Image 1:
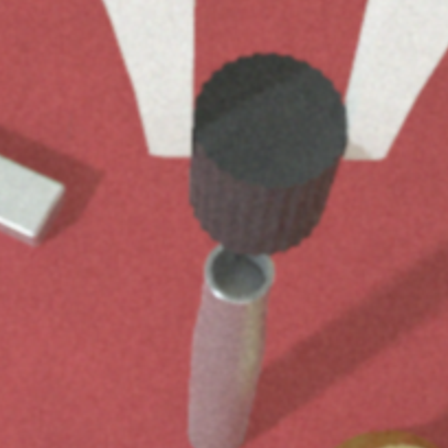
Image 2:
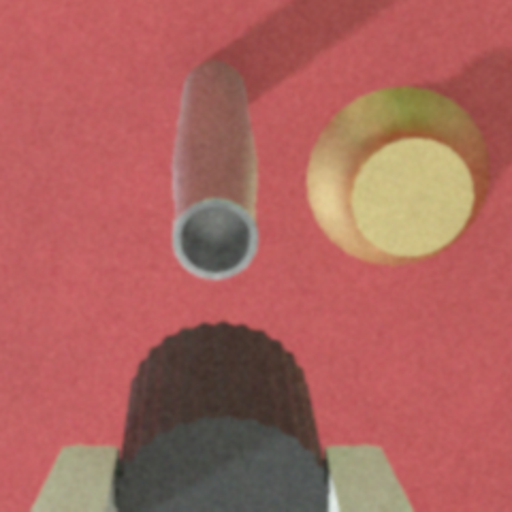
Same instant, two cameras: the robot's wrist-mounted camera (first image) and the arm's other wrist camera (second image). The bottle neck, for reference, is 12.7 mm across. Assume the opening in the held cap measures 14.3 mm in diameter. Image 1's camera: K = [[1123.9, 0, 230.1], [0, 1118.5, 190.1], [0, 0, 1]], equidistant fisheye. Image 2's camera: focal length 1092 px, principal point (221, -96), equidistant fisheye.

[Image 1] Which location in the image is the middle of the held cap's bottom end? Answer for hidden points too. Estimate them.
(257, 193)

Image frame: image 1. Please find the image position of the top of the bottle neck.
(239, 270)

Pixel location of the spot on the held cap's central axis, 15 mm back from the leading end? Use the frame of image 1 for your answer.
(266, 144)

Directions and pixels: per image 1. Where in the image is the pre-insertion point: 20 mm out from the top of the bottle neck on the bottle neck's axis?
(246, 224)

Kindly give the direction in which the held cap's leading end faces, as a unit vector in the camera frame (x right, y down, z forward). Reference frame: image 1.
[-0.06, 0.43, 0.90]

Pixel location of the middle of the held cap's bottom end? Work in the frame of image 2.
(219, 401)

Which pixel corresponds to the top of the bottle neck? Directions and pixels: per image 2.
(215, 240)

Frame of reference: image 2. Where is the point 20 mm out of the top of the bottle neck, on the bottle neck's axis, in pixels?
(215, 287)

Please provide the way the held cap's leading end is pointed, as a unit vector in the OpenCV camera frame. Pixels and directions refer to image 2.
[-0.02, -0.02, 1.00]

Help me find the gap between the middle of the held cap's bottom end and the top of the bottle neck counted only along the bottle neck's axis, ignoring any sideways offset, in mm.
42.7

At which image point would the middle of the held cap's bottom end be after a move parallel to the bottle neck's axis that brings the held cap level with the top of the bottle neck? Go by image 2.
(217, 273)

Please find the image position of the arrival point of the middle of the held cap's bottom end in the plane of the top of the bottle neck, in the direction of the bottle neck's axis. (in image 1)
(241, 297)

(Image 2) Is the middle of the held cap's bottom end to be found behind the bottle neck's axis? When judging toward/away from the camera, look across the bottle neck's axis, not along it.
Yes
